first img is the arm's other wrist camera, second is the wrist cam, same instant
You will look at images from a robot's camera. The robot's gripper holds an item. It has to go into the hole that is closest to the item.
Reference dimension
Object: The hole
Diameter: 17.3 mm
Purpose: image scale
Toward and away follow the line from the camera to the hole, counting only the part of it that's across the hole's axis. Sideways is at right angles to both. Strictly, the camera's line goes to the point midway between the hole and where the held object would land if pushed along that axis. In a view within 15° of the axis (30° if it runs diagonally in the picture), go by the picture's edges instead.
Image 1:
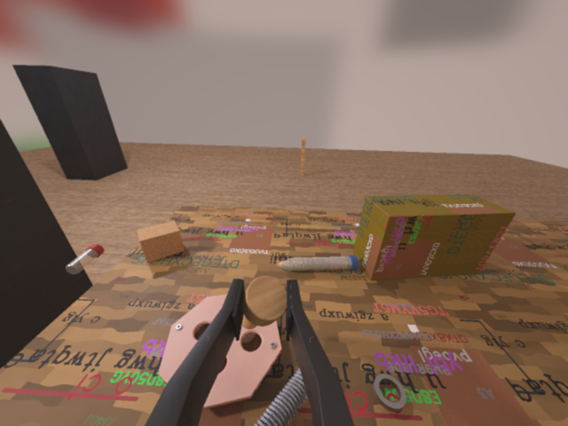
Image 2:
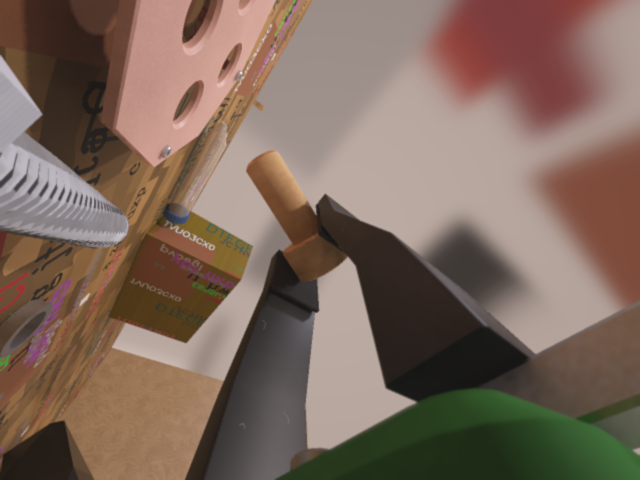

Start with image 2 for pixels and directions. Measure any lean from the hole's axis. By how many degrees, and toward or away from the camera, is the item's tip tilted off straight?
16 degrees, away from the camera.
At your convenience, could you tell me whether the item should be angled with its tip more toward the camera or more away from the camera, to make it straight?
Toward
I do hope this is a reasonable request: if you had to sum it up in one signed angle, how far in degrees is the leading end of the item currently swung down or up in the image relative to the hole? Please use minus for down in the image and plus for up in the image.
+23°
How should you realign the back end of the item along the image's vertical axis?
Tilt it up
